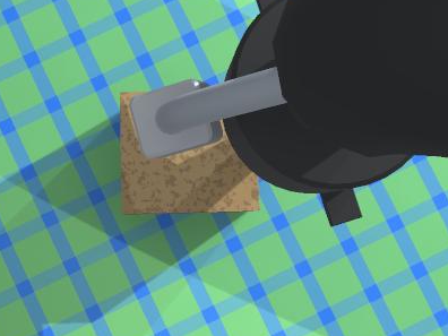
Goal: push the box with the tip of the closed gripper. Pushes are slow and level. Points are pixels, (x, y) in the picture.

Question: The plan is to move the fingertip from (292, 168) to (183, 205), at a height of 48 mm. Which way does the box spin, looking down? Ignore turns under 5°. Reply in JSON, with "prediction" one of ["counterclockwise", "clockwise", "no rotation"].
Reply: {"prediction": "clockwise"}
